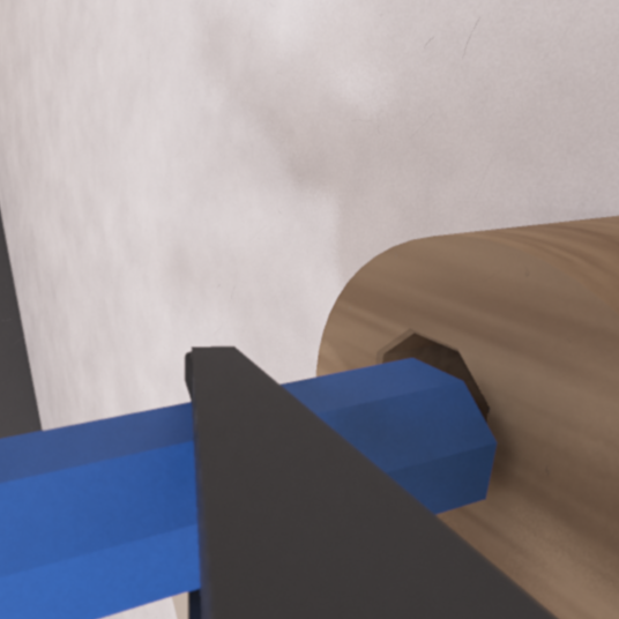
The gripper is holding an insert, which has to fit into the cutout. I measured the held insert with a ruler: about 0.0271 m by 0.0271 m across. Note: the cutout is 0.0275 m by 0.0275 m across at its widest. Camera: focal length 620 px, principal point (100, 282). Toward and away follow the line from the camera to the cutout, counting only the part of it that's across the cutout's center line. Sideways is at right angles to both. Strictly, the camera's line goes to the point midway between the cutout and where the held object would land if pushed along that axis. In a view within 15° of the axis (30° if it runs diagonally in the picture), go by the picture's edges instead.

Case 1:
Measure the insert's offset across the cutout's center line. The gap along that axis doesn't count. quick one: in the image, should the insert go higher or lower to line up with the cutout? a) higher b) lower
a
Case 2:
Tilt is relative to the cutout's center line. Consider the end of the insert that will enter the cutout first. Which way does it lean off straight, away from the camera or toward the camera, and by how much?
Away from the camera, 2.4°
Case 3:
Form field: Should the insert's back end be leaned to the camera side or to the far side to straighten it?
The back end should be leaned 2.4° to the far side.
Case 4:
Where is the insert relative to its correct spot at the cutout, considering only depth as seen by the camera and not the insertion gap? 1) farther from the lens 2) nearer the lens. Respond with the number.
2
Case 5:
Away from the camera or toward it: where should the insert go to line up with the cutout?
Away from it
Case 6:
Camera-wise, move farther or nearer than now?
Farther
